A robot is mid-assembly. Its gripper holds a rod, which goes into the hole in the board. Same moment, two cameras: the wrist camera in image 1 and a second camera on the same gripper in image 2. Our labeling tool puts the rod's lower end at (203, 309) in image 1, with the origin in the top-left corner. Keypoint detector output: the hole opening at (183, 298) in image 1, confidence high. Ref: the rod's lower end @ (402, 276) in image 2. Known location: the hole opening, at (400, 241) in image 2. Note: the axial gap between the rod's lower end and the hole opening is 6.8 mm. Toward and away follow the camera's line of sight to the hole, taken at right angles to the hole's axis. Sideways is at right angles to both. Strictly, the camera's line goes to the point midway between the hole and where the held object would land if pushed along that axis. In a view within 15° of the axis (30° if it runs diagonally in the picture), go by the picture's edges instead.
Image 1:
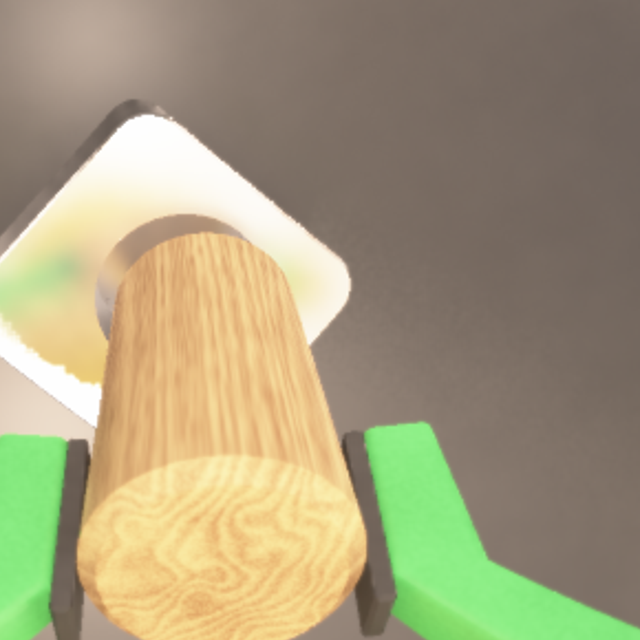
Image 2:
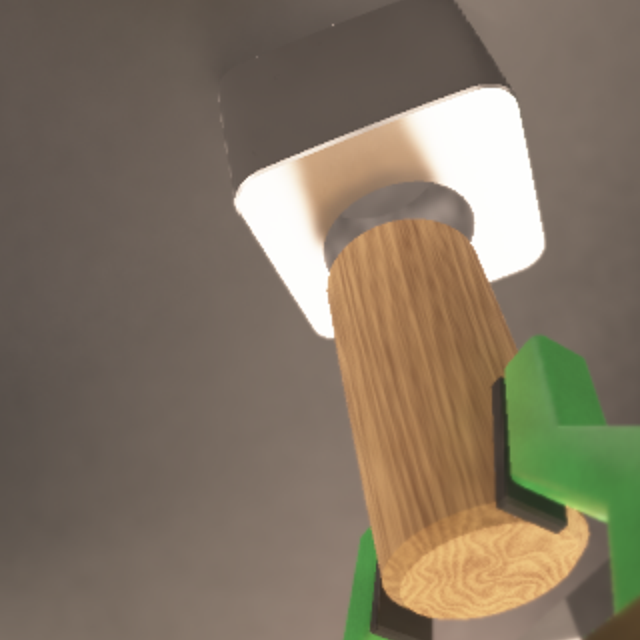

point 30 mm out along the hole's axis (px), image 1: (207, 360)
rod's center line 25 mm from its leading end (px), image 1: (209, 389)
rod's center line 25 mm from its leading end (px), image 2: (431, 373)
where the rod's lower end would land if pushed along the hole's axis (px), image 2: (393, 250)
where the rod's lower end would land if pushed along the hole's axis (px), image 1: (198, 297)
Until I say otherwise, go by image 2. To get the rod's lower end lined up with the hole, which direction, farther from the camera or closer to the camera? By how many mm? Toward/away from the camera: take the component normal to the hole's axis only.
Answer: 1.7 mm closer
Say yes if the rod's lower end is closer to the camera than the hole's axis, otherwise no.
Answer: no
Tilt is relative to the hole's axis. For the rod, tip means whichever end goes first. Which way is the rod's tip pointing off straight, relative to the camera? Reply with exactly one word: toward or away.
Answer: away
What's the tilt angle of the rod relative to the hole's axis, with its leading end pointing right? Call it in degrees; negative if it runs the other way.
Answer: +1.9
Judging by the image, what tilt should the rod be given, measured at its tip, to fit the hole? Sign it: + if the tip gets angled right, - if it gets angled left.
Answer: -1.9°
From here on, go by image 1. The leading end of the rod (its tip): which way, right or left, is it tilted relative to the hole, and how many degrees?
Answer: Right, 8.0°
